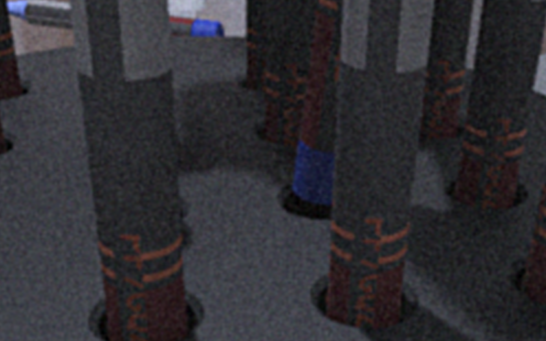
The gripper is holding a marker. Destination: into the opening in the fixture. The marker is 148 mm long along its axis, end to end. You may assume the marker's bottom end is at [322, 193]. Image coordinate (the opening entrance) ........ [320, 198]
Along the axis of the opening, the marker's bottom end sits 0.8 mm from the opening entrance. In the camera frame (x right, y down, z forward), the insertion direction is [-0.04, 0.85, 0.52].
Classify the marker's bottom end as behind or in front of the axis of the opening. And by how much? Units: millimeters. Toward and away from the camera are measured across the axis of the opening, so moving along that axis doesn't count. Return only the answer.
1.8 mm behind

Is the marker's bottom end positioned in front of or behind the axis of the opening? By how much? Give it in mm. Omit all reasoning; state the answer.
1.8 mm behind

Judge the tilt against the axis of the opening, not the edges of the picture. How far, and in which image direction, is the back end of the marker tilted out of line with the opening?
6° to the right
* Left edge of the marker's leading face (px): [296, 189]
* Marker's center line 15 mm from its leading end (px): [330, 139]
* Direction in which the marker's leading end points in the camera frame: [-0.14, 0.84, 0.52]
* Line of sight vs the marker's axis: 63 degrees
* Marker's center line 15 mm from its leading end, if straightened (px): [324, 138]
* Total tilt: 6 degrees
